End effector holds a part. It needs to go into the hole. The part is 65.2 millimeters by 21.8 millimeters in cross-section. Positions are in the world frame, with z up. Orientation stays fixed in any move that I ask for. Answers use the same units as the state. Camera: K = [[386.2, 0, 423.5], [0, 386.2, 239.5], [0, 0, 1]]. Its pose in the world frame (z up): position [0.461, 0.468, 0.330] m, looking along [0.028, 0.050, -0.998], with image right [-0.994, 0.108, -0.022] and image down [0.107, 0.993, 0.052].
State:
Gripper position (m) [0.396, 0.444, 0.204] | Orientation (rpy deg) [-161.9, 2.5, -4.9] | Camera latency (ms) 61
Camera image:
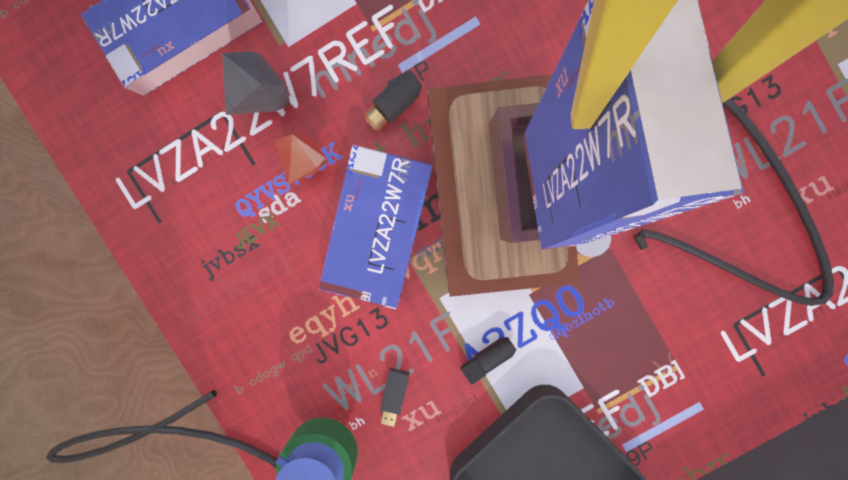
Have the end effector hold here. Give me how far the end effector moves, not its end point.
[0.000, 0.000, 0.000]
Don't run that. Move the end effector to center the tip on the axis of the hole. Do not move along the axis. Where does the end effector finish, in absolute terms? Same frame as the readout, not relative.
[0.400, 0.432, 0.204]
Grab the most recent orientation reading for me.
[-161.9, 2.5, -4.9]
